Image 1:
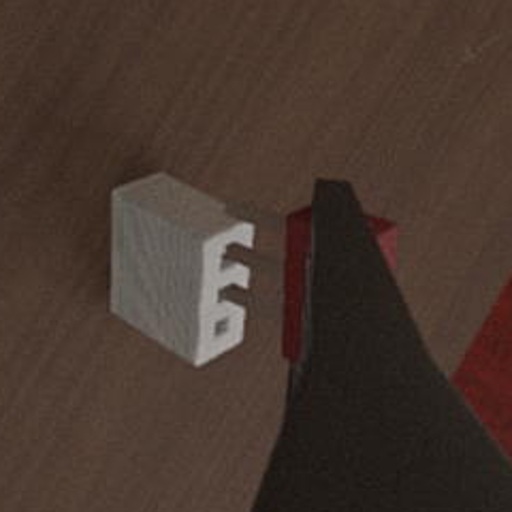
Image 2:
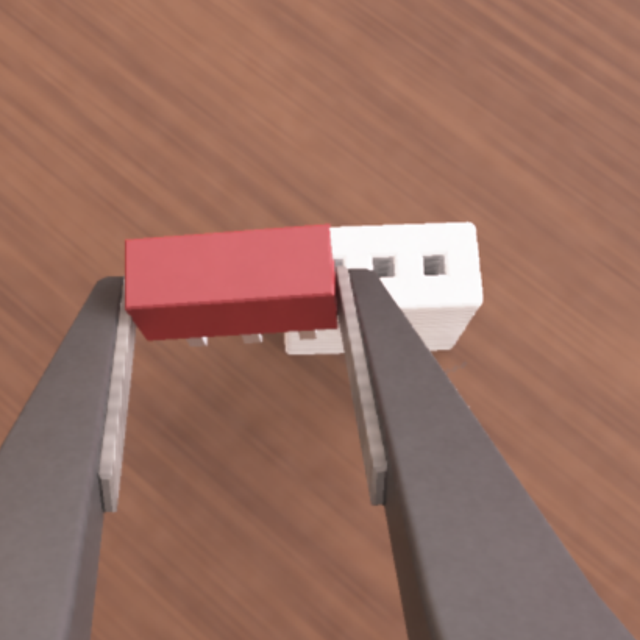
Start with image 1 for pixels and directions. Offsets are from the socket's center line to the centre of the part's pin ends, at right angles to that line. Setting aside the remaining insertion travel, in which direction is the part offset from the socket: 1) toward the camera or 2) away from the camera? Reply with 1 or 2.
1
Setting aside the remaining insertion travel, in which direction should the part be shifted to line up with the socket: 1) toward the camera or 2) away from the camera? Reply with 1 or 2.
2
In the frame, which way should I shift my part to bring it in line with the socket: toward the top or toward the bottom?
bottom
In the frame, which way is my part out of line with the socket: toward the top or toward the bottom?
top
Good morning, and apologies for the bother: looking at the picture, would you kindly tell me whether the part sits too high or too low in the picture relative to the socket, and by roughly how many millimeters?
Too high, by 7.6 mm
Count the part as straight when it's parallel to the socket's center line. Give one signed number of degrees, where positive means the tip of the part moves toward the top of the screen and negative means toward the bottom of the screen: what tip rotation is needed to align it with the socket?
5
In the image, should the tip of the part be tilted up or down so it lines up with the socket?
up
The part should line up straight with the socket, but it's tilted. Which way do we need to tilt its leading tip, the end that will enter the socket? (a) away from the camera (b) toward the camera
b
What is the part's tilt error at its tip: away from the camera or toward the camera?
The tip is off by 4° away from the camera.
